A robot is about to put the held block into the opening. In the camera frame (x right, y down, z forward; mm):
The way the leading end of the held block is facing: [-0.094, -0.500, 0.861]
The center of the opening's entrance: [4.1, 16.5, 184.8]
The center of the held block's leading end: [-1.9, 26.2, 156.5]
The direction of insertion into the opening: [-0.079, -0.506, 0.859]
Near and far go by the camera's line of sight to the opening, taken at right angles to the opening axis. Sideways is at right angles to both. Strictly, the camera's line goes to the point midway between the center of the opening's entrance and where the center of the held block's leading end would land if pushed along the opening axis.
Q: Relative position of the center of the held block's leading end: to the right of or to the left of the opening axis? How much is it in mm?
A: 8 mm left
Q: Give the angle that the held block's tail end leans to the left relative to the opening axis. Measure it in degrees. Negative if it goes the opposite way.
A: -1
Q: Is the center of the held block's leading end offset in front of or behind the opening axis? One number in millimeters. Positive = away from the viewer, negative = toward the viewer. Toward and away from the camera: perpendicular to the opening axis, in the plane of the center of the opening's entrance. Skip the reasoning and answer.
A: -7
